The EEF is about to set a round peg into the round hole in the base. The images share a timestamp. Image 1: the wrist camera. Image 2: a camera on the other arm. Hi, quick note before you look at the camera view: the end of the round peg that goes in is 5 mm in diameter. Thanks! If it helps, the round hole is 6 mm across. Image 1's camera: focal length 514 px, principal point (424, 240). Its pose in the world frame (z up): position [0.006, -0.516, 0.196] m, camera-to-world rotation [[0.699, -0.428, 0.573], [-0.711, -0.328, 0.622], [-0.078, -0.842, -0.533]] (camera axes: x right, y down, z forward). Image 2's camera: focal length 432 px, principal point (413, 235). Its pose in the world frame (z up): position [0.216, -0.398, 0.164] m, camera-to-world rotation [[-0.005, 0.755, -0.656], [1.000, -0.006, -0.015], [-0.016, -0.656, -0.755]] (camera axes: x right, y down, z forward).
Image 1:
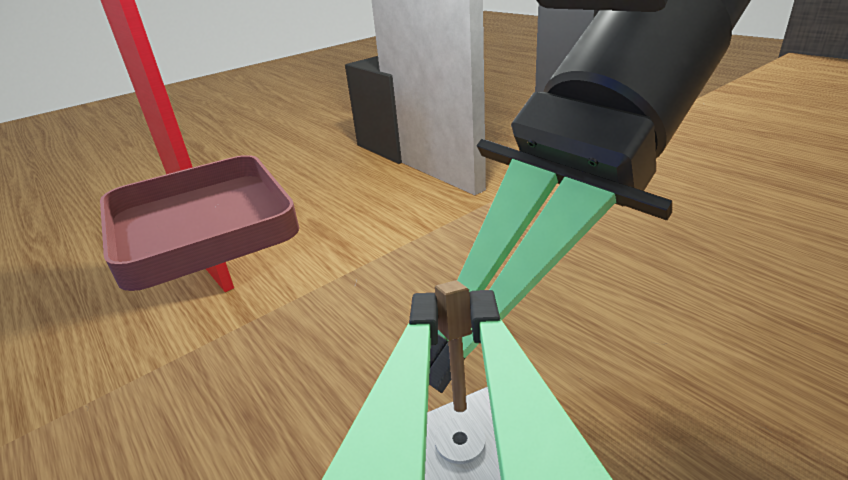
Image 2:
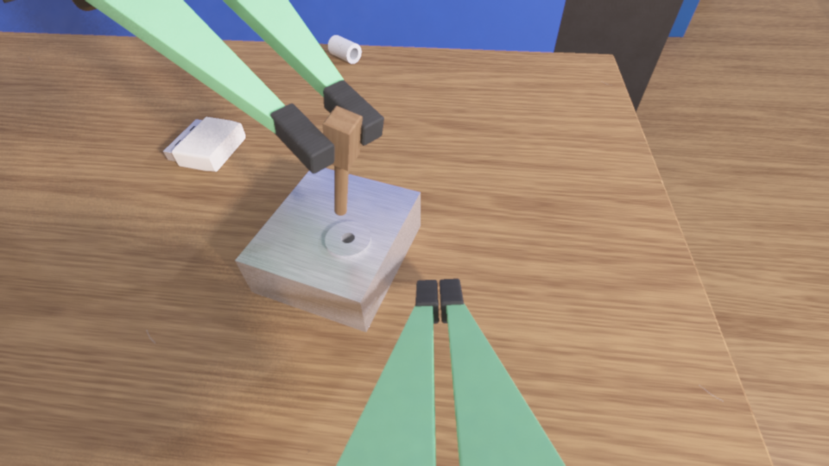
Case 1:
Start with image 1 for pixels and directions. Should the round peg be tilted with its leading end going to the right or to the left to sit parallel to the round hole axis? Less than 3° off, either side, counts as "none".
none

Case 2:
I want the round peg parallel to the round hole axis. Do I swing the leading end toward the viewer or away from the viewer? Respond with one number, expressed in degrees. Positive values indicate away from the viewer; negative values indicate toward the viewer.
13.9

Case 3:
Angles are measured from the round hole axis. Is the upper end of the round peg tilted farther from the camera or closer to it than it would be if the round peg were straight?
farther
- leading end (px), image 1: (460, 409)
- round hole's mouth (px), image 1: (459, 438)
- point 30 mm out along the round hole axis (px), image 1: (456, 384)
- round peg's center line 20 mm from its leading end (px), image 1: (456, 361)
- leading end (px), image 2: (340, 211)
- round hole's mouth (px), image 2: (347, 237)
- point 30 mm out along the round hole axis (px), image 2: (337, 185)
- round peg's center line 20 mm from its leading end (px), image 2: (341, 179)
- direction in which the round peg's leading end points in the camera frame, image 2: [-0.16, 0.51, 0.84]
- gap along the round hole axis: 17 mm
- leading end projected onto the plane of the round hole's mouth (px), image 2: (346, 238)
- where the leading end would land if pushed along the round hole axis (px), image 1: (462, 438)

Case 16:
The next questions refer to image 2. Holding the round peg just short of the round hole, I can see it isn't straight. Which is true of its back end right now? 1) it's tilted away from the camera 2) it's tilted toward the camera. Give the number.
2
